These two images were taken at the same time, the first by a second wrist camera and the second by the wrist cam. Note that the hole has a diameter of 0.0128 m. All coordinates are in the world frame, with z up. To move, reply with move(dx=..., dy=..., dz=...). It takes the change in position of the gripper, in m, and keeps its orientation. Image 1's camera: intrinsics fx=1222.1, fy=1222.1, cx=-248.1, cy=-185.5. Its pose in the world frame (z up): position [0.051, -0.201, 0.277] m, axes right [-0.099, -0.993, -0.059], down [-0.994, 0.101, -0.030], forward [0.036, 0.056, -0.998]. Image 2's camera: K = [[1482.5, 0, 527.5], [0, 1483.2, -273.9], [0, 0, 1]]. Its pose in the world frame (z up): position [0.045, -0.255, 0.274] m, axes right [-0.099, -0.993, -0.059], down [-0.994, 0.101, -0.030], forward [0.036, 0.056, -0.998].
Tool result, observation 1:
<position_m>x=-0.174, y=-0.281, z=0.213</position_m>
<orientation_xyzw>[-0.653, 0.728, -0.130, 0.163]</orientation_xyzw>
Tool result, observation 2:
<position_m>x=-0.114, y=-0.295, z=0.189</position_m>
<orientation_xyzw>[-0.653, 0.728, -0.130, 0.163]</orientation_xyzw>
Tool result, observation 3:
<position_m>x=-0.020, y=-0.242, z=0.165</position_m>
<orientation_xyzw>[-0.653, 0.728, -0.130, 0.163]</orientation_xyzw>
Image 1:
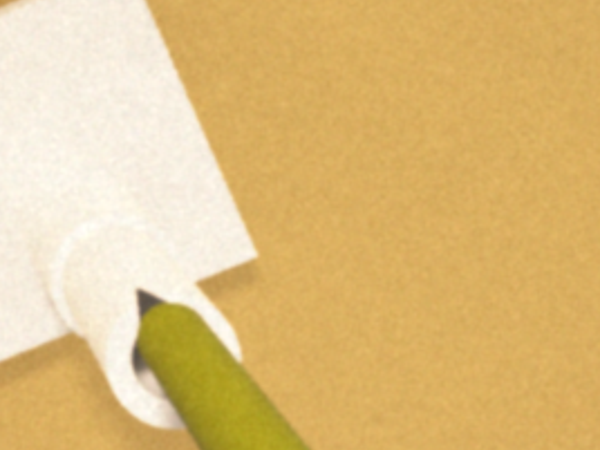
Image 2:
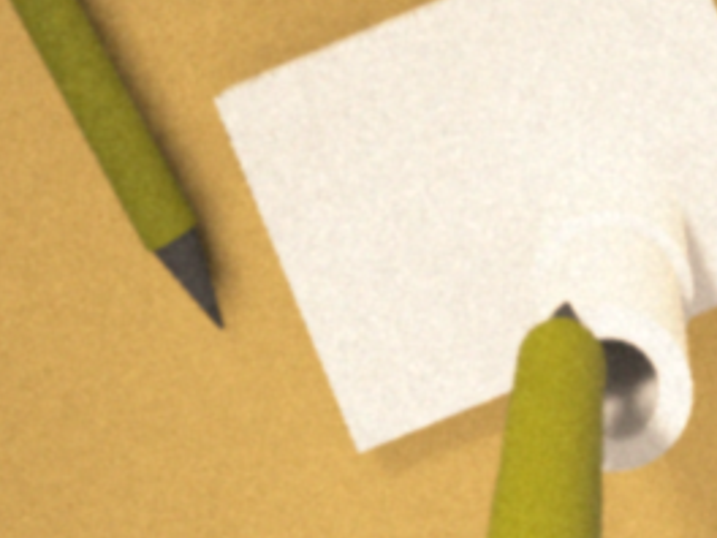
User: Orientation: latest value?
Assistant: [-0.653, 0.728, -0.130, 0.163]

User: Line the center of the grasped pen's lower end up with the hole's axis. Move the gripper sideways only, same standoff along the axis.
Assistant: move(dx=-0.012, dy=-0.004, dz=0.000)

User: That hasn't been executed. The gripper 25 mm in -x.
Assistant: move(dx=-0.025, dy=0.000, dz=0.000)
